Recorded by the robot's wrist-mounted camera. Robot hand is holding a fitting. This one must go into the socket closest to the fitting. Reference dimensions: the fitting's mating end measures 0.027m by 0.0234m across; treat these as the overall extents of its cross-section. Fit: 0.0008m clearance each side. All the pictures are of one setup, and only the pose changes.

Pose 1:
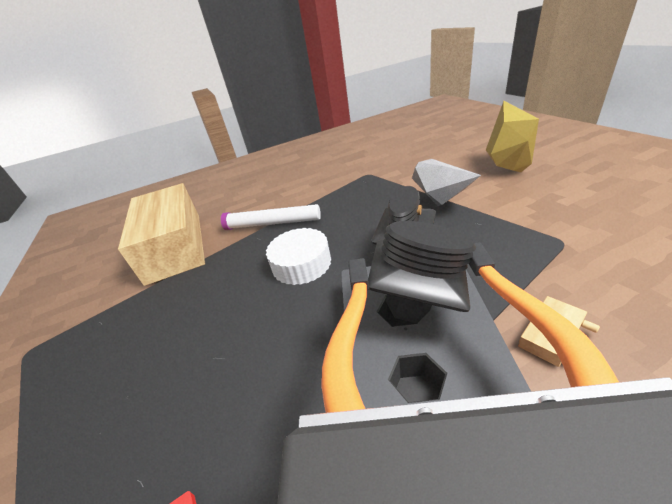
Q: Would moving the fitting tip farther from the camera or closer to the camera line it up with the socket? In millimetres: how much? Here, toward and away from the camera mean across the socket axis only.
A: 4.9 mm farther
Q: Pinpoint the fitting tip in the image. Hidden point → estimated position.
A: (406, 307)
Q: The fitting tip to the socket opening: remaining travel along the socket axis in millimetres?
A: 7.0 mm

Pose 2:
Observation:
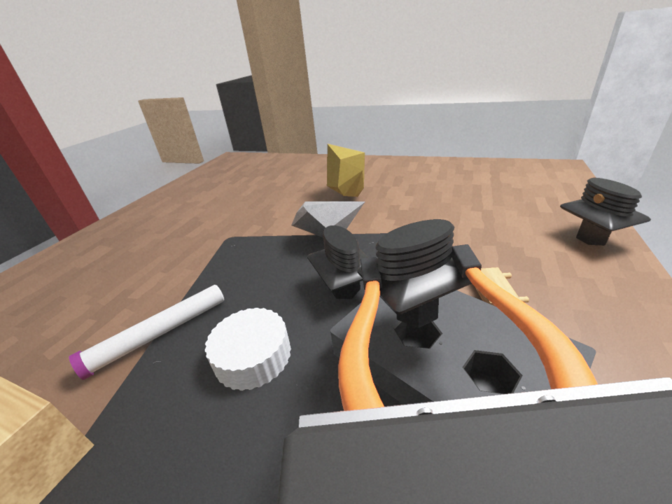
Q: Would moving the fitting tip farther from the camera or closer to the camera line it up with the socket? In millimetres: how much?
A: 4.2 mm farther
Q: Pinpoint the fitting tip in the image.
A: (416, 312)
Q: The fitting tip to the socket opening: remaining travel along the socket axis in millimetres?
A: 20.4 mm

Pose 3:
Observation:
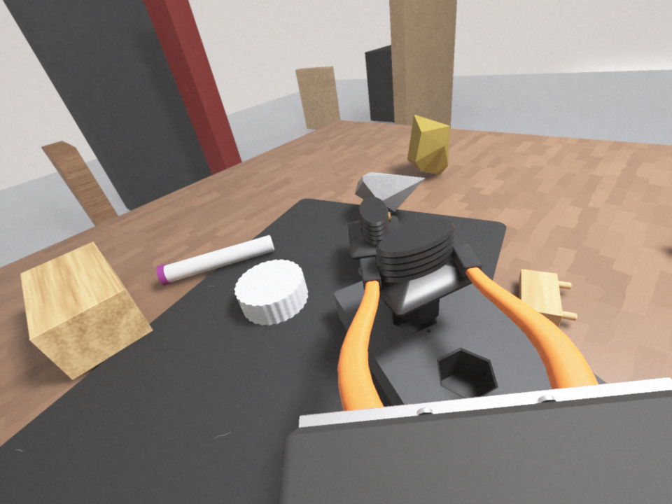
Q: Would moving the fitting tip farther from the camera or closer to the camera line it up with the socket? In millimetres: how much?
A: 1.9 mm farther
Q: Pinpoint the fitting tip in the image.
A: (417, 309)
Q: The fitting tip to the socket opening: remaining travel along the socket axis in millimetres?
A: 6.1 mm
